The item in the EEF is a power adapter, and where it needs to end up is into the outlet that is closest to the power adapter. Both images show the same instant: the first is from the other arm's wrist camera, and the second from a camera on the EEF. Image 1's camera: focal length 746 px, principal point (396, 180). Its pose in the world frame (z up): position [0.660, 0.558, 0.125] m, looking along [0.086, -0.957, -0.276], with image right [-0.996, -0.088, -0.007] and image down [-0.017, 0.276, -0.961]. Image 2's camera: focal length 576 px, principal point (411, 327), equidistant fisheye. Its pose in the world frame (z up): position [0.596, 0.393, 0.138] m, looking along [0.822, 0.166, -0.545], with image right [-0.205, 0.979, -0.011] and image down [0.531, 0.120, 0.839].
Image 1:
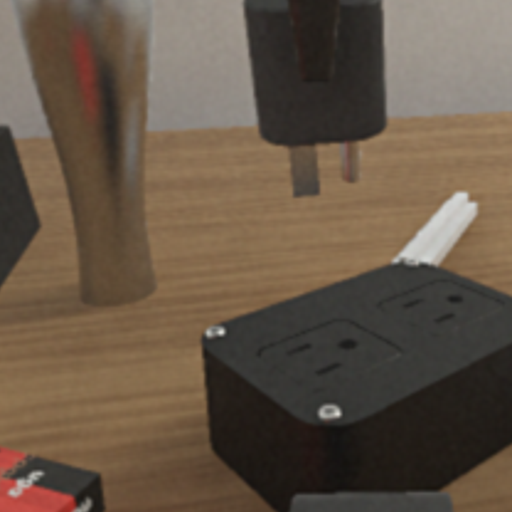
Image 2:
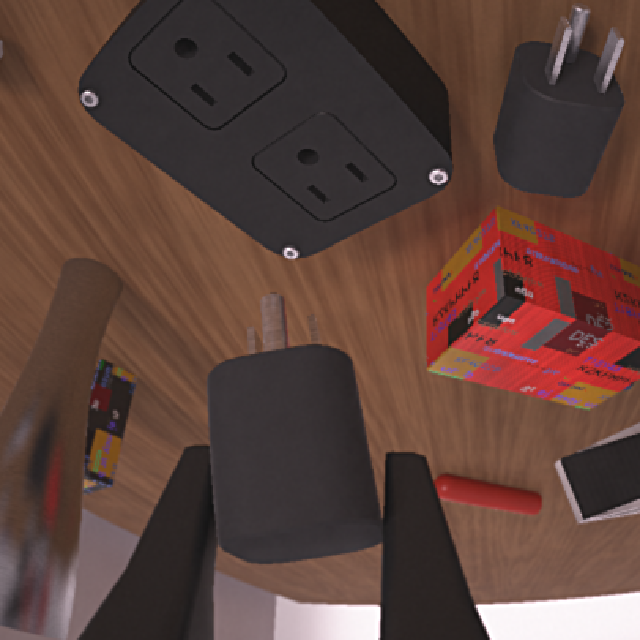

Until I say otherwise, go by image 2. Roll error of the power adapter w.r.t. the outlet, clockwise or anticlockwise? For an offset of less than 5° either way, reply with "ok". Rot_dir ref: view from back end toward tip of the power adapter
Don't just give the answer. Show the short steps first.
Across its tip, its midline runs from (244, 321) to (313, 308)
Matched to the outlet, that would run from (255, 330) to (303, 298)
So it's rolled about 35° clockwise
Answer: clockwise
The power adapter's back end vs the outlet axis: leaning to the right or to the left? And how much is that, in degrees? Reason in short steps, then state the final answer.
Tip at (278, 314)
30 mm back along its center line: (294, 457)
If it were straight, that would be at (257, 457)
The difference has a component of 36.6 px to the right
At about 5.67 px/mm, that's 36.6 / 5.67 = 6.5 mm
Its back end leans asin(6.5 / 30) = 13° that way, so its tip points to the left
Answer: 13° right
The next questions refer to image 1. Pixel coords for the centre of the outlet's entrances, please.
(329, 351)
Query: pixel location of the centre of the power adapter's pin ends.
(327, 181)
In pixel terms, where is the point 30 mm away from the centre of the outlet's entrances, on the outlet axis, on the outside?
(325, 240)
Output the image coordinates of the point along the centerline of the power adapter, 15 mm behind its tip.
(323, 124)
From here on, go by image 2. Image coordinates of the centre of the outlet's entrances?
(324, 171)
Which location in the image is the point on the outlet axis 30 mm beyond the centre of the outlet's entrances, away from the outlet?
(309, 265)
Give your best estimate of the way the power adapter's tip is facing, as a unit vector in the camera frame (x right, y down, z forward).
[-0.20, -0.85, 0.50]
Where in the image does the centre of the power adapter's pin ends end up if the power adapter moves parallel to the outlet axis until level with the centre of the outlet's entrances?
(305, 168)
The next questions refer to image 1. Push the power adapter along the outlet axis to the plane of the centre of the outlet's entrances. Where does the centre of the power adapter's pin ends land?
(333, 343)
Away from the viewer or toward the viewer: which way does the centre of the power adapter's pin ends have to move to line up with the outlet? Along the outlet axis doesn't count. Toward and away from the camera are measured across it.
toward
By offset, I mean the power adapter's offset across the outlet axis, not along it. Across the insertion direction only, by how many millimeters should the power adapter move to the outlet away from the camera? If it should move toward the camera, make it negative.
-4.5 mm
